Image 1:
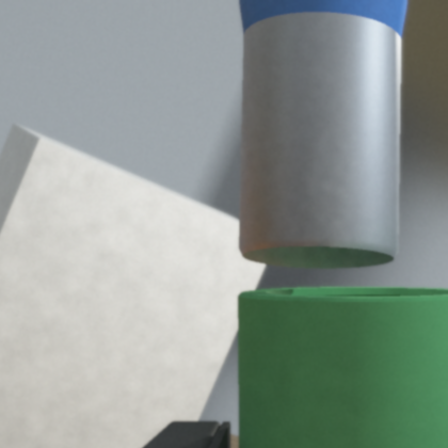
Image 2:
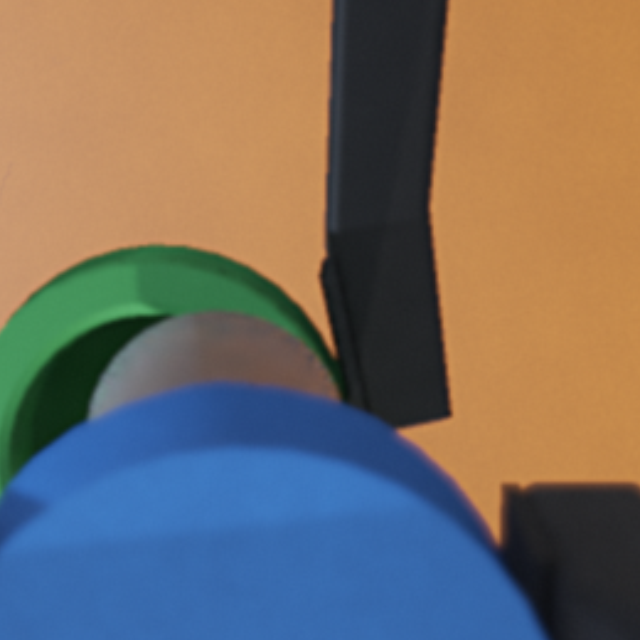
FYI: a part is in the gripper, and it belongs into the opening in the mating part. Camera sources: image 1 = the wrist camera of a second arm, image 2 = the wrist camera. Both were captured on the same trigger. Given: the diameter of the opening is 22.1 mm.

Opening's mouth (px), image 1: (362, 291)
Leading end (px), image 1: (318, 258)
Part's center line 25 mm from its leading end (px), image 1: (321, 56)
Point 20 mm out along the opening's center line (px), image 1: (362, 126)
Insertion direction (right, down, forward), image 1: [0.00, 1.00, 0.07]
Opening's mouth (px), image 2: (150, 457)
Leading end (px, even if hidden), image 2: (216, 435)
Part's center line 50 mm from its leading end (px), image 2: (230, 634)
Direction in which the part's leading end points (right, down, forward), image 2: [-0.01, -0.13, 0.99]
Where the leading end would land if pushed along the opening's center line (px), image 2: (216, 431)
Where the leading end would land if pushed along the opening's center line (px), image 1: (318, 292)

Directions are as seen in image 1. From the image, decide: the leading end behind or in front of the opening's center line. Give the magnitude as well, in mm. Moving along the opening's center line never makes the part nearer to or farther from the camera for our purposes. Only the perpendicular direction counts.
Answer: In front, 0.8 mm

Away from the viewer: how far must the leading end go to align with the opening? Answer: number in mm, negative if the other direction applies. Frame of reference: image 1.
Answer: 0.8

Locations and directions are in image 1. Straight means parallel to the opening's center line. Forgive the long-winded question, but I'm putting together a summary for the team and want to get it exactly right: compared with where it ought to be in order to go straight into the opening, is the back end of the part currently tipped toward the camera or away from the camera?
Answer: Away

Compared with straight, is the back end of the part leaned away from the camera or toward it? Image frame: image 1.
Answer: Away from the camera

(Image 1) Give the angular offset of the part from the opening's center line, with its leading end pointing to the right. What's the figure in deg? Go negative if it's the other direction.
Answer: -1

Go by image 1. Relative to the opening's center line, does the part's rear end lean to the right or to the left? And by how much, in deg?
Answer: Right, 1°
